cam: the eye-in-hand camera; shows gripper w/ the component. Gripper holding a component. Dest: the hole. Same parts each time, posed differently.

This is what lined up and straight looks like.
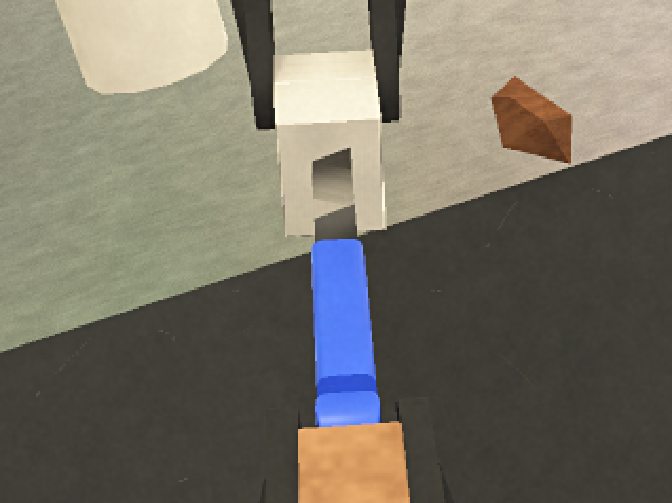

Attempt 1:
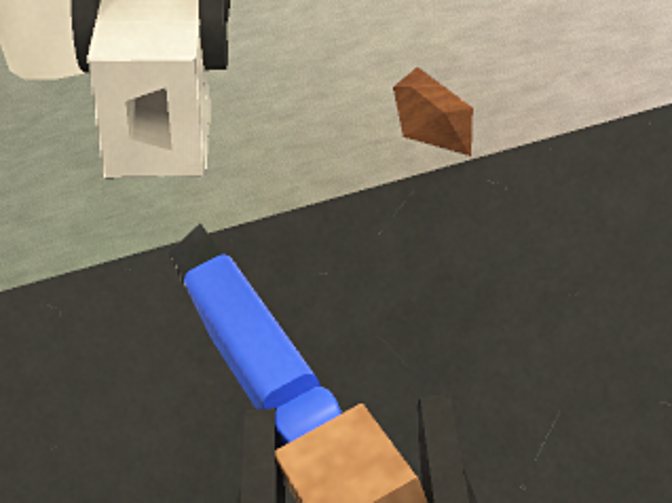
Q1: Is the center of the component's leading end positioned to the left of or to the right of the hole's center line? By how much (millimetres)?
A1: Right, 9.2 mm
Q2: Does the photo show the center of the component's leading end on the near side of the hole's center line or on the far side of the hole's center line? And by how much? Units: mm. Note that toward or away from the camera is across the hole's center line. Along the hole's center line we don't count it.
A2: Far side, 7.7 mm
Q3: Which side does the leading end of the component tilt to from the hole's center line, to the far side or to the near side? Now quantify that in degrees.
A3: Far side, 5.2°
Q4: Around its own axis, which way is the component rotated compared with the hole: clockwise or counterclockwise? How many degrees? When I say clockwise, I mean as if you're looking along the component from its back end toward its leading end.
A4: Counterclockwise, 16.6°
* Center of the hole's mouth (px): (148, 120)
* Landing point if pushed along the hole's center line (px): (200, 168)

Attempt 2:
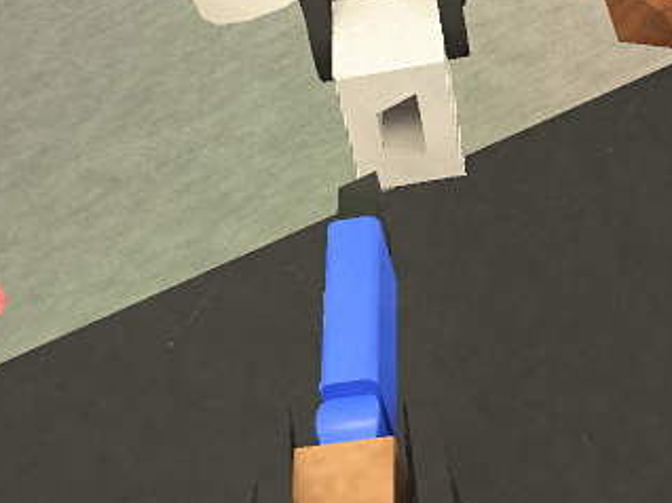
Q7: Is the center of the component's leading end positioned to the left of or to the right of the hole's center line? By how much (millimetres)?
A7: Left, 6.4 mm
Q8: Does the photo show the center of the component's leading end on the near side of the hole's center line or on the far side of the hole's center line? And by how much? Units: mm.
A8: Far side, 4.7 mm
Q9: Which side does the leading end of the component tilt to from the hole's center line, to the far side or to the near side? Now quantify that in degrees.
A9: Near side, 4.5°
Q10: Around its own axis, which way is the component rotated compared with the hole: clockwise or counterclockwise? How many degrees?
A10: Counterclockwise, 0.8°
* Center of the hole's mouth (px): (401, 128)
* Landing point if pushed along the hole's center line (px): (362, 156)

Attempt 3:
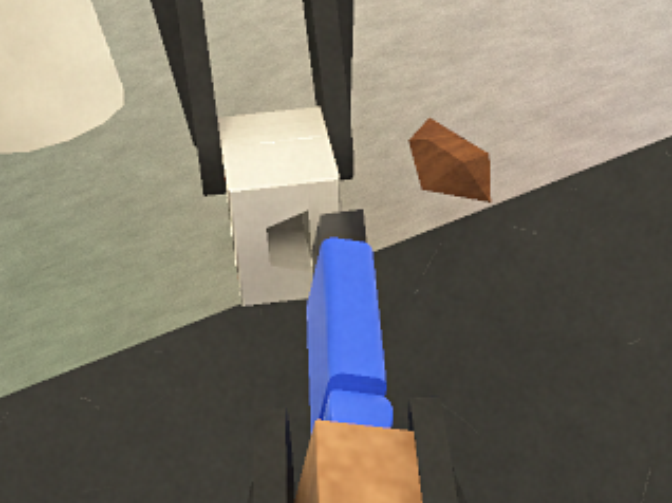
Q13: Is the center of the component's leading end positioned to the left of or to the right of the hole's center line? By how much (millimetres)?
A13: Right, 7.3 mm
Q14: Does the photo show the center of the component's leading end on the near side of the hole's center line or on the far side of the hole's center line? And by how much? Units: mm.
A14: Near side, 1.4 mm
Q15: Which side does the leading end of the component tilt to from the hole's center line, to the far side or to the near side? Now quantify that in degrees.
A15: Near side, 0.6°
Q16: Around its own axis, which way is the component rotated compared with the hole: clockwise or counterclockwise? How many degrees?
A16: Clockwise, 14.7°
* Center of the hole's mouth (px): (289, 244)
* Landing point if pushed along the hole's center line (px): (333, 226)

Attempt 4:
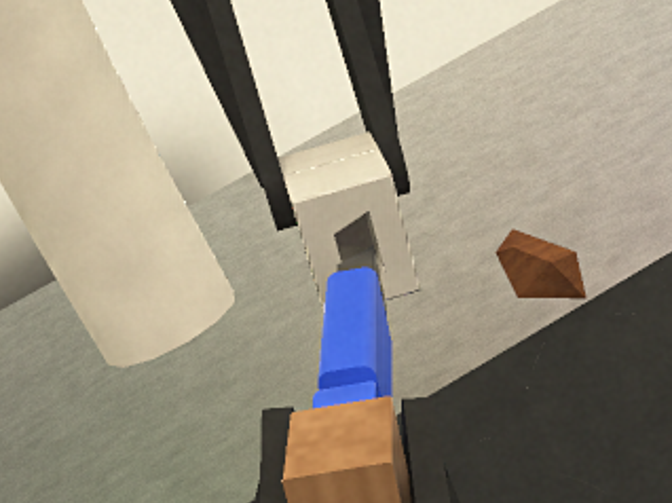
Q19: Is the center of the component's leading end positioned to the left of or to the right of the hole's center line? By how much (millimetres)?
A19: Left, 1.5 mm
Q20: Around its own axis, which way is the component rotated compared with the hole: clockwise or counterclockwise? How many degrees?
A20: Clockwise, 2.8°
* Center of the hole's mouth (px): (358, 247)
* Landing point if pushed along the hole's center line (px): (349, 249)

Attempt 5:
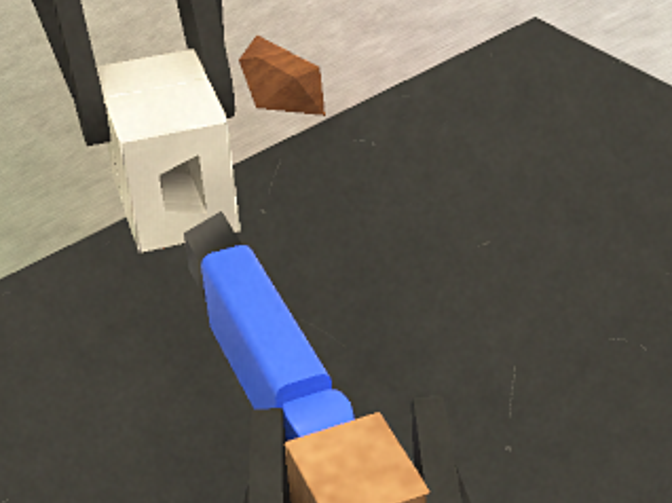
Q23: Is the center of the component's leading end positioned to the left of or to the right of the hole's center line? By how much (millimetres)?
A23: 0.0 mm
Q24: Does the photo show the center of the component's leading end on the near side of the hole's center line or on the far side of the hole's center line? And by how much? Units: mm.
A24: Near side, 0.1 mm
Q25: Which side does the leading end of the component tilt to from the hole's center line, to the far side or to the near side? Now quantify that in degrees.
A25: Far side, 0.4°
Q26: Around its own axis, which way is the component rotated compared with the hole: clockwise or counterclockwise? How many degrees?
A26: 0.0°
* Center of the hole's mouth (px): (182, 189)
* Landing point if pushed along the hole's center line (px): (182, 188)

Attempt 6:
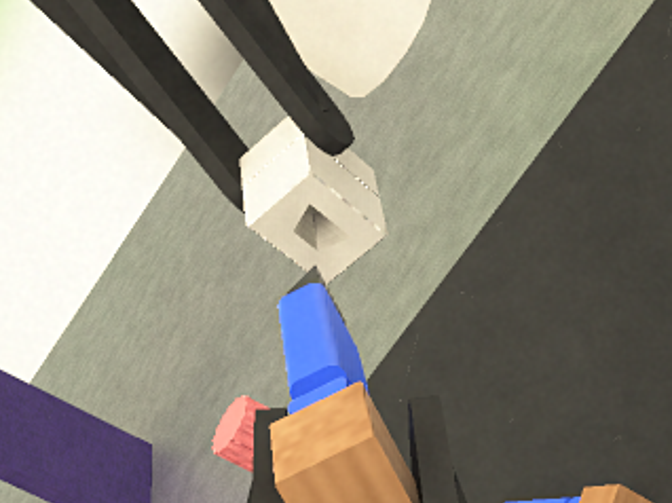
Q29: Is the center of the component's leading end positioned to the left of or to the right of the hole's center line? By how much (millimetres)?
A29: Left, 2.7 mm
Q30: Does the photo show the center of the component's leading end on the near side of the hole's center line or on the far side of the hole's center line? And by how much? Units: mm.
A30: Near side, 19.3 mm
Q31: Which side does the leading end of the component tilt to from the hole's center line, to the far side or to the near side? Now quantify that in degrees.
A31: Far side, 17.6°
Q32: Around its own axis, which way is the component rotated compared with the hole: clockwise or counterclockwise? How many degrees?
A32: Clockwise, 19.0°
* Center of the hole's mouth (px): (318, 231)
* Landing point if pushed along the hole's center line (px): (290, 148)

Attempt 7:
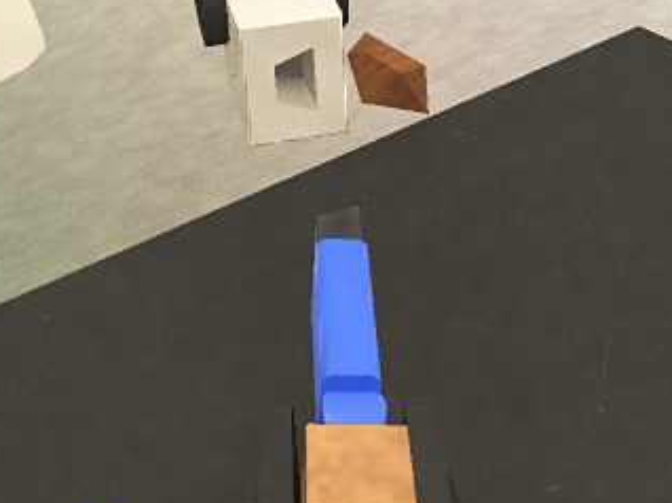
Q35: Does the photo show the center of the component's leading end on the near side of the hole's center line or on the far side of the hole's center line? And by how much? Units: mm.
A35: Far side, 10.8 mm
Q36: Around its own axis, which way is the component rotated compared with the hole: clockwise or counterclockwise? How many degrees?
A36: Clockwise, 6.7°
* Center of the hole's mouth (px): (295, 82)
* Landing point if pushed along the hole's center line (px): (298, 143)
